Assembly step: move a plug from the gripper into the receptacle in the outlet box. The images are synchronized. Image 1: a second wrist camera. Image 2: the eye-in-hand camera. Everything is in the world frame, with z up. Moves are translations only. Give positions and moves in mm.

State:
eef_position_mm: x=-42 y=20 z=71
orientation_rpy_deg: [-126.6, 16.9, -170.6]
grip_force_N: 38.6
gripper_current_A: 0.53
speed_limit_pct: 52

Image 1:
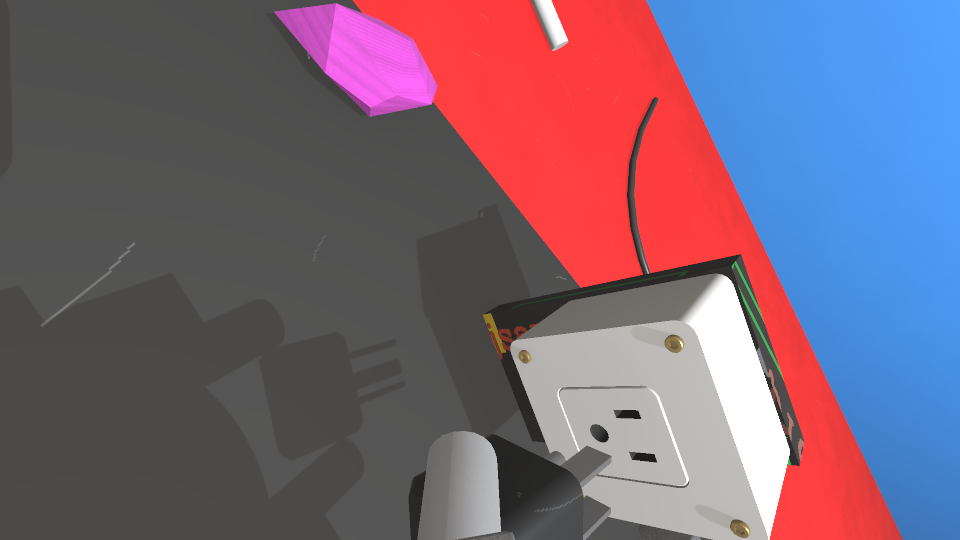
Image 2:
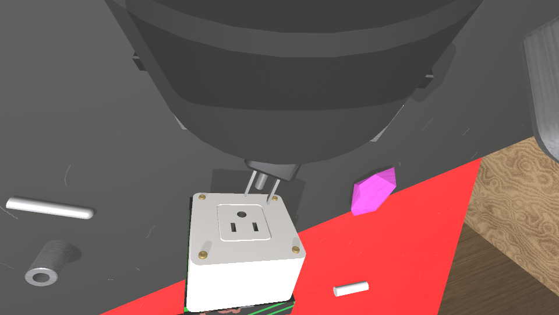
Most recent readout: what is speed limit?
52%
